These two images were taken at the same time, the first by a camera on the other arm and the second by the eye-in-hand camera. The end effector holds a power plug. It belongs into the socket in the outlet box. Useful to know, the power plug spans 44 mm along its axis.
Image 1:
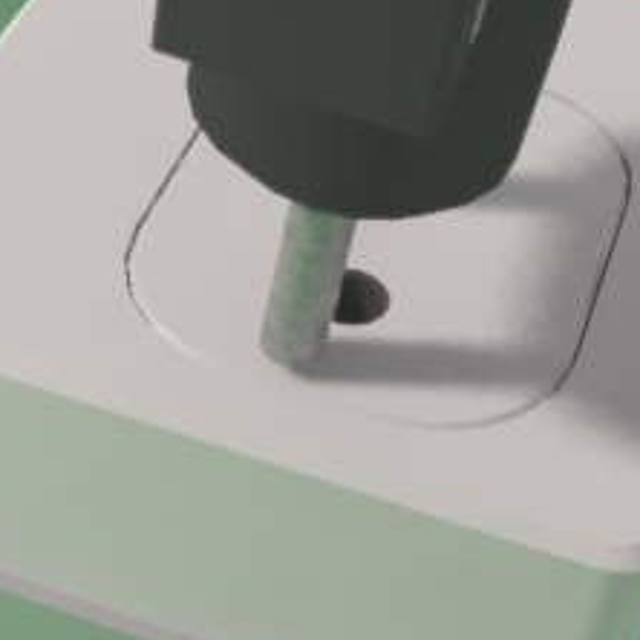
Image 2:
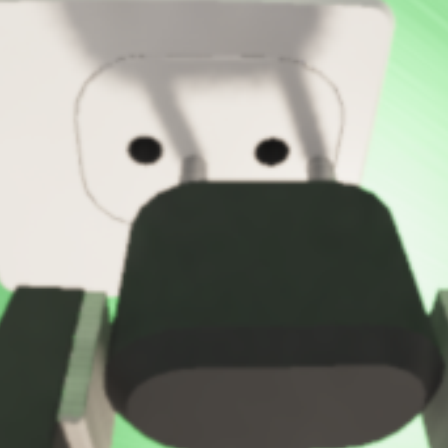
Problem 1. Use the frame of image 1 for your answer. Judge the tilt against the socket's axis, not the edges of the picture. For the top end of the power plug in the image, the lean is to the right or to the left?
right

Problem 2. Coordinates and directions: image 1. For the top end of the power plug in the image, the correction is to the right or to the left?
left

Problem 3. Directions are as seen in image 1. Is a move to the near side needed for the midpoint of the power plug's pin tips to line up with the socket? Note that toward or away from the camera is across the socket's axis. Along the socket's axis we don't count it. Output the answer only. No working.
No

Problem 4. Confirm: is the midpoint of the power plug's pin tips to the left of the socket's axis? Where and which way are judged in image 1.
Yes

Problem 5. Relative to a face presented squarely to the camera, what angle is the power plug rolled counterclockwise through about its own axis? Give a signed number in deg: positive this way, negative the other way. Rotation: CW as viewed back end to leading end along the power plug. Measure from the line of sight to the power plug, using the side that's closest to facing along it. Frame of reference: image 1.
-7

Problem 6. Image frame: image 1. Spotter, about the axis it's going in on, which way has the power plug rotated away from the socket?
Counterclockwise

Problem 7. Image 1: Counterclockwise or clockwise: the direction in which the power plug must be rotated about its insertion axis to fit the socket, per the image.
clockwise

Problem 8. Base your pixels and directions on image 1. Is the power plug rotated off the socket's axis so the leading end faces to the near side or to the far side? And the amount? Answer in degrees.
Near side, 1°

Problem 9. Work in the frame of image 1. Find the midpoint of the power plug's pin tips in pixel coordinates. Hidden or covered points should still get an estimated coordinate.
[329, 262]

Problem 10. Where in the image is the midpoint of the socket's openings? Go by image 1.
[388, 213]

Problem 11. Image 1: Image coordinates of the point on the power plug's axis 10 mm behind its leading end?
[357, 150]

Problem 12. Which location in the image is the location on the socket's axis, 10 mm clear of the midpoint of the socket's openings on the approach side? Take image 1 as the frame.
[407, 102]

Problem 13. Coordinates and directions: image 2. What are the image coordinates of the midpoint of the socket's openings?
[208, 151]

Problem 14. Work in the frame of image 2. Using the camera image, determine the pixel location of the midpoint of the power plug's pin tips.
[257, 165]

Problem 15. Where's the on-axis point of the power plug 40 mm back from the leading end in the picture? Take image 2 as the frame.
[276, 383]

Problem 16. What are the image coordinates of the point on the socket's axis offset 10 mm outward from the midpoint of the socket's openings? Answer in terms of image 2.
[209, 194]

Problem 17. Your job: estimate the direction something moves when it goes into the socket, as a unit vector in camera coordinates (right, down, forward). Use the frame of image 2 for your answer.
[-0.02, -0.61, 0.79]

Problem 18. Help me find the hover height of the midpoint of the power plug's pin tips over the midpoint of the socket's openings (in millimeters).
0.5 mm

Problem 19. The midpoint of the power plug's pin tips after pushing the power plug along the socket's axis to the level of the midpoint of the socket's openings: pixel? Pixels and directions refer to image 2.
[256, 163]

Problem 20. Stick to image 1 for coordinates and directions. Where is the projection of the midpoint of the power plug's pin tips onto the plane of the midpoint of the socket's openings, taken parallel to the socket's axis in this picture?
[328, 268]

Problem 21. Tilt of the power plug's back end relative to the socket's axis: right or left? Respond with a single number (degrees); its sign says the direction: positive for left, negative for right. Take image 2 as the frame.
1
